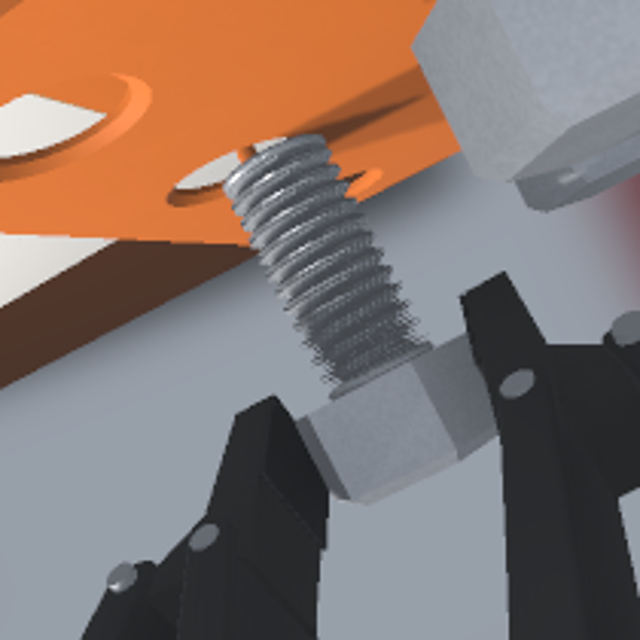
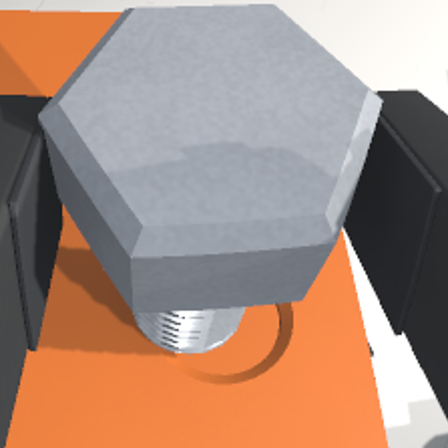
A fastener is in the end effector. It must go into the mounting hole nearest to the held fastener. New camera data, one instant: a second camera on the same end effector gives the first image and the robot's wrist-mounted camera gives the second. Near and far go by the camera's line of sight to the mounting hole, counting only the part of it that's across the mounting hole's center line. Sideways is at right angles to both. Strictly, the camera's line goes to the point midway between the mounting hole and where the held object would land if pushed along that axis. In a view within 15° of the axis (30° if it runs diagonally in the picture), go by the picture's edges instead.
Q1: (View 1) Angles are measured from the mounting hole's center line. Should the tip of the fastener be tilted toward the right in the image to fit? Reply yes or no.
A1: yes

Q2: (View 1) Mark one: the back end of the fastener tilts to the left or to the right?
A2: right

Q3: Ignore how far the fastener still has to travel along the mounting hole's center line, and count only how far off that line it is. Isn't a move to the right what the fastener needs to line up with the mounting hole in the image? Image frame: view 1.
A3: No
